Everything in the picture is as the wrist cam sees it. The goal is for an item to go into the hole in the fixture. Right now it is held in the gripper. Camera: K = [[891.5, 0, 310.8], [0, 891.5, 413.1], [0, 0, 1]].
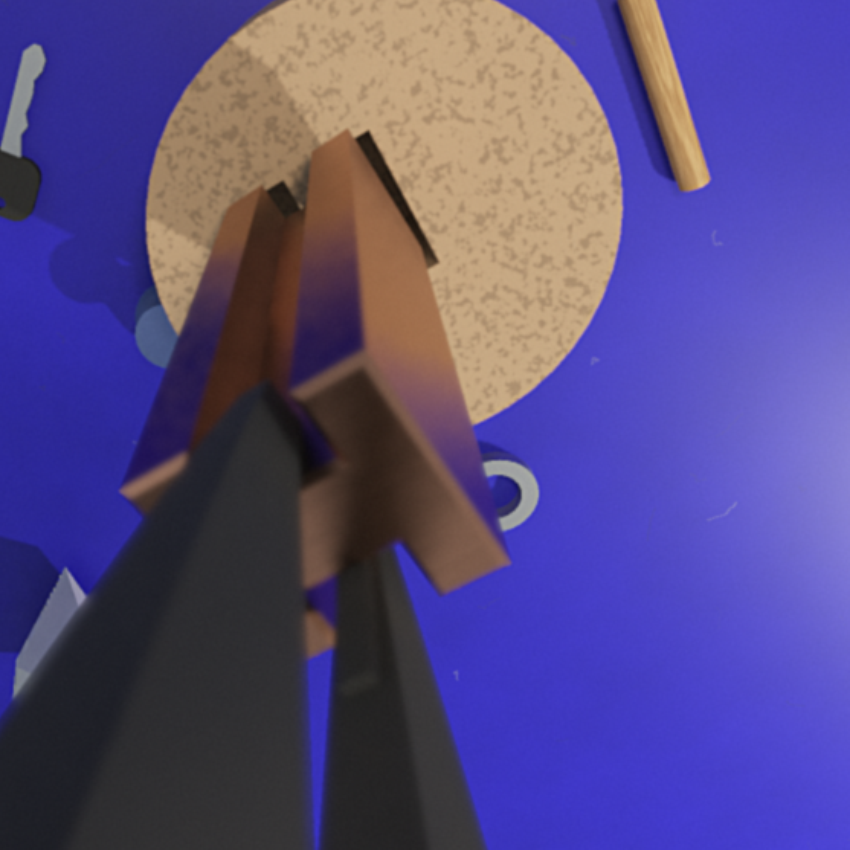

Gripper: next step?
Twist the item 3° clockwise, as seen from its back end. Move the item 3 mm right and 5 mm farther from the camera. Then push it straight in.
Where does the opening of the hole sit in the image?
(338, 236)
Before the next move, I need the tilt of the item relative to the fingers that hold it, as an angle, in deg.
0
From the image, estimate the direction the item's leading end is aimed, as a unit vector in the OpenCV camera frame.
[0.02, -0.47, 0.88]
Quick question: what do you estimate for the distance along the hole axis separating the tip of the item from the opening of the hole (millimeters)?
9
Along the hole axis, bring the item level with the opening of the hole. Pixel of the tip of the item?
(325, 216)
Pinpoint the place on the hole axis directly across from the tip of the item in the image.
(339, 246)
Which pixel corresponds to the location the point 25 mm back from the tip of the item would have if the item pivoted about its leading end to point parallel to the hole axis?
(327, 259)
